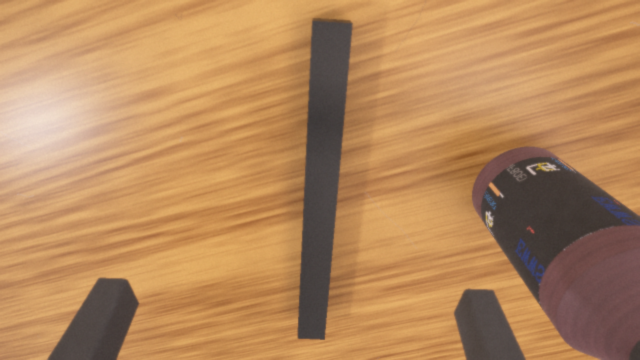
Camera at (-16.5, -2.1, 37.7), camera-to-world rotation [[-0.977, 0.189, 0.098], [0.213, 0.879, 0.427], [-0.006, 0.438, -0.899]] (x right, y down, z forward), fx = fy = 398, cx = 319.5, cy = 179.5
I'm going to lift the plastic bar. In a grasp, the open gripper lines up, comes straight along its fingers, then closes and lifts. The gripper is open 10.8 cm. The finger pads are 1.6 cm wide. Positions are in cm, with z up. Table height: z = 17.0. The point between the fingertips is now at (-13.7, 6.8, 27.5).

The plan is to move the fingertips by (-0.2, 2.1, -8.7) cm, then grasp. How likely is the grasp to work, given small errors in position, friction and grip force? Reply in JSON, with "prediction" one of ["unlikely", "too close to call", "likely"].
{"prediction": "too close to call"}
